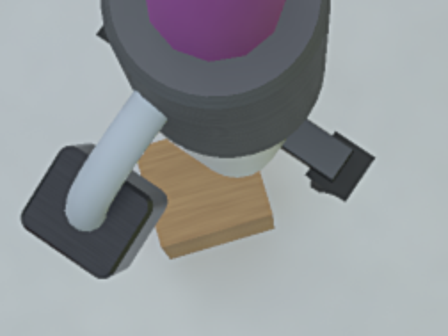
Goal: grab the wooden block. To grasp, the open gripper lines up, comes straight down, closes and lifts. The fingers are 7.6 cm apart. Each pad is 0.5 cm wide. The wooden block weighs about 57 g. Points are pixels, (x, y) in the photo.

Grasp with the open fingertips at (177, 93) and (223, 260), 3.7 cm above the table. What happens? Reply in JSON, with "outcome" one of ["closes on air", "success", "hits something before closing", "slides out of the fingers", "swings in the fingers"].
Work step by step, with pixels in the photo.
Way in: clear.
The fingers overlap it by 0.7 cm from their tips.
Width at the pads: 4.4 cm
Once gripped, the pads press on it head-on.
Weight: about 57 g
Center of mass: (206, 189), 0.1 cm horizontally from the middle of where it's gripped
The pads can hold that.
Answer: {"outcome": "success"}
